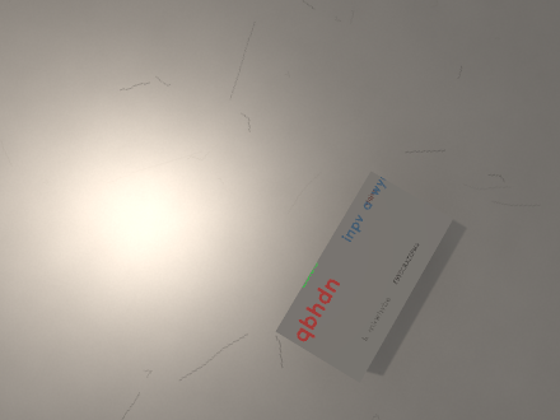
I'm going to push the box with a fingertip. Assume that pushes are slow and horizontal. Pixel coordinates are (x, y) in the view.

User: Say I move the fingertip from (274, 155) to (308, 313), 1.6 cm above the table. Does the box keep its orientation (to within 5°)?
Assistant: No.
